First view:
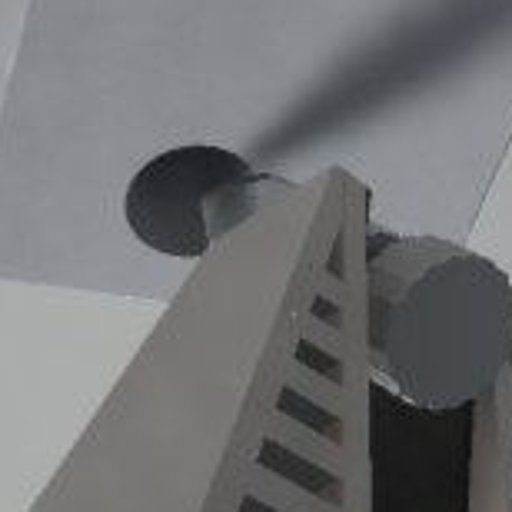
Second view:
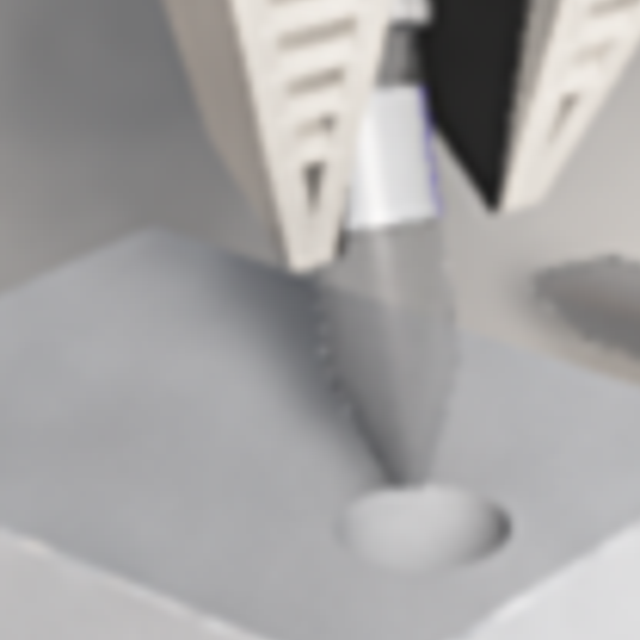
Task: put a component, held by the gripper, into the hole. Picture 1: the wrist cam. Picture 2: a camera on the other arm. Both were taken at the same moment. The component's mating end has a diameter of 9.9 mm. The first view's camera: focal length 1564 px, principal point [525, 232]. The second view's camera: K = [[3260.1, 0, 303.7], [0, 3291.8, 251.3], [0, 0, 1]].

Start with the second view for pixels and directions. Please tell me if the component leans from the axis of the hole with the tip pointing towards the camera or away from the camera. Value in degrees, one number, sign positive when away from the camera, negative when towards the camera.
-25
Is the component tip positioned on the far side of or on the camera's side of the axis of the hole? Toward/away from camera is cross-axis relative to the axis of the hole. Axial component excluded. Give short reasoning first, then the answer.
The second view: tip at [411, 487], hole at [422, 527]
The first view: tip at [213, 201], hole at [194, 202]
Let g be the gap along the axis, d the offset away from the second view's camera, and s the offset to the right in the second view
s ≈ -0.8 mm
In the second view it looks 2.9 mm out along the axis: 0.88 g + 0.48 d = 2.9
In the first view it looks 1.7 mm across the axis (right is positive): 0.97 d + 0.23 s = 1.7
Solving: g = 2.2 mm, d = 1.9 mm
=> Far side
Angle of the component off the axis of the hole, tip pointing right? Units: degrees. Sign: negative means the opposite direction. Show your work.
Tip at [411, 487]
20 mm back along its center line: [372, 214]
If it were straight, that would be at [405, 234]
The difference has a component of 33.7 px left
At about 13.87 px/mm, that's 33.7 / 13.87 = 2.4 mm
Its rear end leans asin(2.4 / 20) = 7° that way, so its tip points right
=> +7
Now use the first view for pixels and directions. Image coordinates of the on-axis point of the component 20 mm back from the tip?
[323, 261]
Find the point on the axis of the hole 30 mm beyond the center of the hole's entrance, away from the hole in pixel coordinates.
[244, 412]
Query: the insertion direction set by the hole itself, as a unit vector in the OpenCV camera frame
[-0.29, -0.58, 0.76]
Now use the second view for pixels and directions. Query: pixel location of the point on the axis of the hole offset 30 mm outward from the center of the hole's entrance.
[414, 141]
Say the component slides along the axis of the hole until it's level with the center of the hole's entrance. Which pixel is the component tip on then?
[412, 515]
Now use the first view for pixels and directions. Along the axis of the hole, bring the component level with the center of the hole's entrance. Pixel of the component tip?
[209, 188]
